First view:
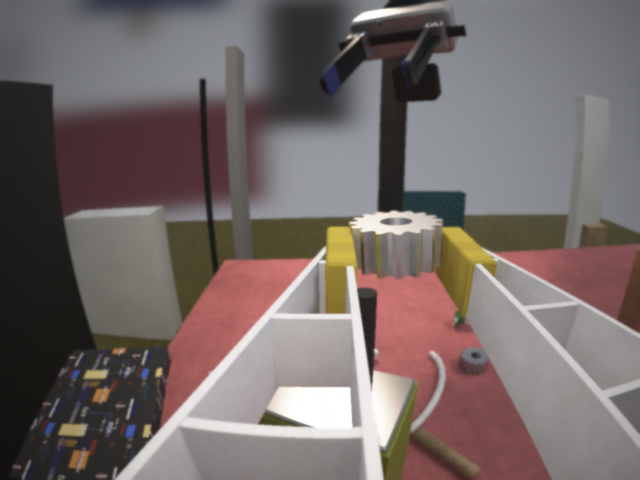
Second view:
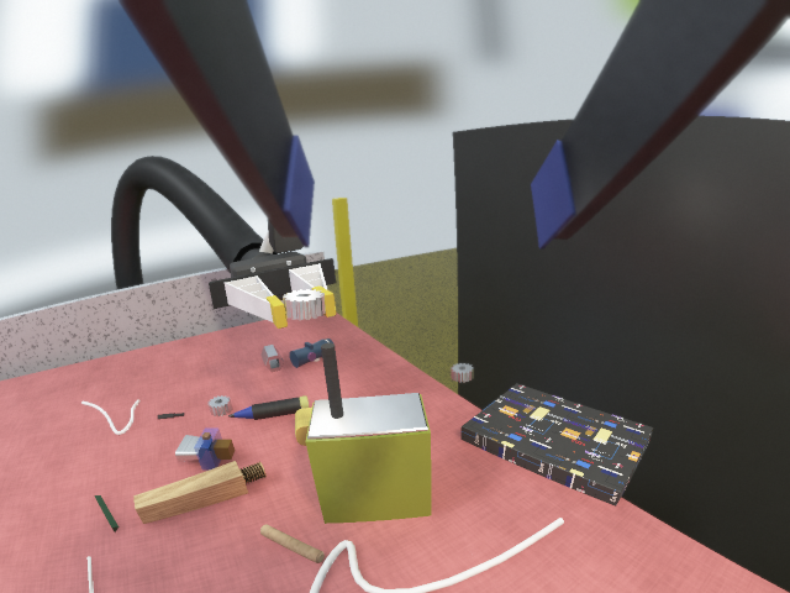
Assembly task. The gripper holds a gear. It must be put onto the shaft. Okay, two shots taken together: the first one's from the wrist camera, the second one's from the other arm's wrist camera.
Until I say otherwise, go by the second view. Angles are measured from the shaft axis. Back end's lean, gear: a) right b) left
a
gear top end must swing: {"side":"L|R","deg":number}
{"side":"L","deg":3}
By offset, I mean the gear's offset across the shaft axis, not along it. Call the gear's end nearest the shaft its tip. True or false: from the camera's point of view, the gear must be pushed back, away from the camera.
False
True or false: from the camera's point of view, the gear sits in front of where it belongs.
False
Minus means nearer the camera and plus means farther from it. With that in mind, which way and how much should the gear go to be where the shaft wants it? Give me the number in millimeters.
-15 mm
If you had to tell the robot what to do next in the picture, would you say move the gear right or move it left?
I'd say move it right.
